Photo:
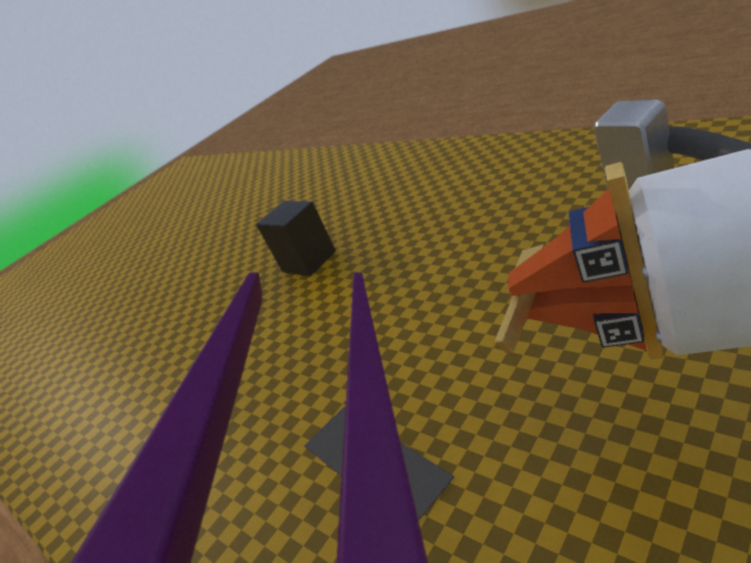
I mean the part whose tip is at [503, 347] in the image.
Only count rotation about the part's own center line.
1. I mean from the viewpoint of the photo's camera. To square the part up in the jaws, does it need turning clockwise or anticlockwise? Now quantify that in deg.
17° clockwise

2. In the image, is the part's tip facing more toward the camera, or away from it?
Toward

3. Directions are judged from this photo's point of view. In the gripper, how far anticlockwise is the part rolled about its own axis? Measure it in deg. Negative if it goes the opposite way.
17

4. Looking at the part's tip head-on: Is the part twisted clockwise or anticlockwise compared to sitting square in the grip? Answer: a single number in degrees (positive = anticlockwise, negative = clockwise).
17
